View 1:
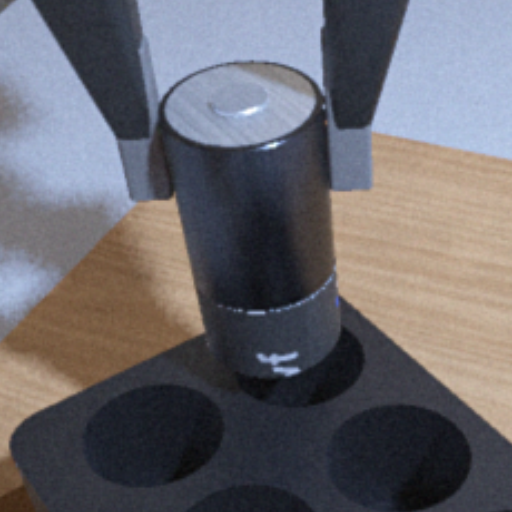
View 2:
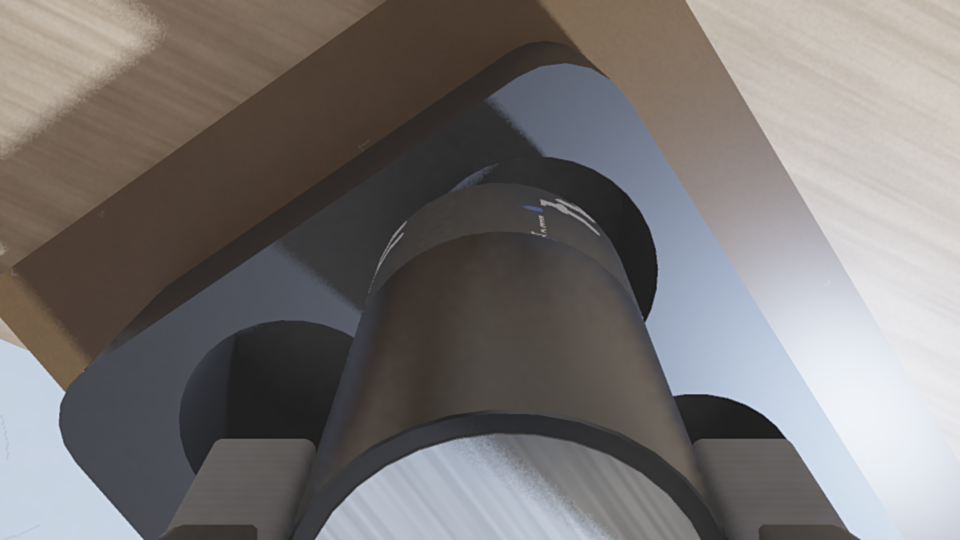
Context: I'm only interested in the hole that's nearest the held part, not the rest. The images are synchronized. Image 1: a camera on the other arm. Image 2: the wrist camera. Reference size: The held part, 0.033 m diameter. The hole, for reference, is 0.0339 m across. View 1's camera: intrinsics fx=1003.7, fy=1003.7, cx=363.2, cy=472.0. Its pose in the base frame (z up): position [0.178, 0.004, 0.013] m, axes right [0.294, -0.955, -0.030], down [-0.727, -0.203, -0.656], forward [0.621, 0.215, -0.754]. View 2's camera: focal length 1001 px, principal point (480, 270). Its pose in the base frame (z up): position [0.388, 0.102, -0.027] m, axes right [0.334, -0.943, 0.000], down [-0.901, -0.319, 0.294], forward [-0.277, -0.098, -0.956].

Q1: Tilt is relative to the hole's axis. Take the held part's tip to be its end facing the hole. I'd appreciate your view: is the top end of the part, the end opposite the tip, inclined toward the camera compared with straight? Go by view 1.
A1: Yes
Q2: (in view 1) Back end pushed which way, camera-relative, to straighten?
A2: Away from the camera.
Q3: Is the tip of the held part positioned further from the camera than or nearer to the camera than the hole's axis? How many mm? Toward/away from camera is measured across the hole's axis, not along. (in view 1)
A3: 0 mm
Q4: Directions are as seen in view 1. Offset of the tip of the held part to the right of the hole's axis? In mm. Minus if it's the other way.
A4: -5
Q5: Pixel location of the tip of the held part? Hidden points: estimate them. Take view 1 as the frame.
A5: (273, 330)
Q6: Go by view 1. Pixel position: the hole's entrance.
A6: (298, 360)
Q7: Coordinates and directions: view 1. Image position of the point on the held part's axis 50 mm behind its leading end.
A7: (247, 151)
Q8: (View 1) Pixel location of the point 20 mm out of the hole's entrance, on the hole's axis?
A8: (291, 298)
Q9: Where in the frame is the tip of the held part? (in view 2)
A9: (499, 307)
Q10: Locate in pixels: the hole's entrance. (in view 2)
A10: (535, 277)
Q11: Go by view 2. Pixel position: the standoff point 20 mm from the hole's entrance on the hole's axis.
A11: (544, 327)
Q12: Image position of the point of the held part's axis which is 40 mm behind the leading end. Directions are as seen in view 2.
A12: (503, 467)
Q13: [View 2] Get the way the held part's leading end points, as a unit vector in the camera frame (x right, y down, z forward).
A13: [0.01, -0.33, 0.94]
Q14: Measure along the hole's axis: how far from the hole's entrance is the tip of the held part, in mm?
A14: 11 mm
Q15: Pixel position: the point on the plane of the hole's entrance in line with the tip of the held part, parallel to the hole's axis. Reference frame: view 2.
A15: (498, 281)
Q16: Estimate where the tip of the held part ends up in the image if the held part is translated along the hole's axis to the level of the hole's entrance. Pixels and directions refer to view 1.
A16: (277, 362)
